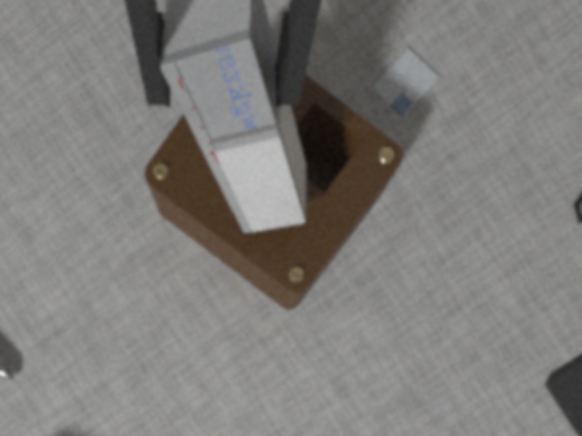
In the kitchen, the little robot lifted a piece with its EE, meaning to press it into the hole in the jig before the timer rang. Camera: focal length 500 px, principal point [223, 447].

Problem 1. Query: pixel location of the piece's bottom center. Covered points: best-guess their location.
[274, 200]
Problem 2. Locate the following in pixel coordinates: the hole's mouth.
[319, 147]
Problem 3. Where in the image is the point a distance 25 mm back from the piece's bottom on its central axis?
[253, 142]
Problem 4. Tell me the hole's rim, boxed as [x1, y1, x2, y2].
[274, 101, 364, 192]
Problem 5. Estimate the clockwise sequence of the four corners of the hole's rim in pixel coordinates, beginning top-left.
[313, 101], [364, 140], [325, 192], [274, 154]
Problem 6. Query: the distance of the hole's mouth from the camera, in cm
19.5 cm
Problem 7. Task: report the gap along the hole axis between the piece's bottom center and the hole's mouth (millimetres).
7
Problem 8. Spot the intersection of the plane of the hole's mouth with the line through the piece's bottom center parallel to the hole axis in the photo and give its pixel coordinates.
[273, 209]
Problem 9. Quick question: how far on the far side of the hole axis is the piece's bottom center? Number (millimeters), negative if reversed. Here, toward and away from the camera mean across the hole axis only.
-22
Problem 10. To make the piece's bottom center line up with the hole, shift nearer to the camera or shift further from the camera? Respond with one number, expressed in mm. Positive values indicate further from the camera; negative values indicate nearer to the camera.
22
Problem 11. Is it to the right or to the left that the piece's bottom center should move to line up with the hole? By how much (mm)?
10 mm right
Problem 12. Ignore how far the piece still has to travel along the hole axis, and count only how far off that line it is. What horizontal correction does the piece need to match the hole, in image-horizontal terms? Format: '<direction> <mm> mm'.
right 10 mm
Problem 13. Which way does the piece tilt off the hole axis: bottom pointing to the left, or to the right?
Right
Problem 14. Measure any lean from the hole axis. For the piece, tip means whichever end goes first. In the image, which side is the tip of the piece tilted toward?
Right
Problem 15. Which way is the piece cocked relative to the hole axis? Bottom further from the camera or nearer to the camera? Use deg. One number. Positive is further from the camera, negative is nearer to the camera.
-10
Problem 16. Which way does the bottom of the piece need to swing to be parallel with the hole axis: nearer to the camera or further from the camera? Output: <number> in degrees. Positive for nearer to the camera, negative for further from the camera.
-10
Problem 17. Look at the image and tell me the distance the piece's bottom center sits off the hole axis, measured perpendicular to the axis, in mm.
25
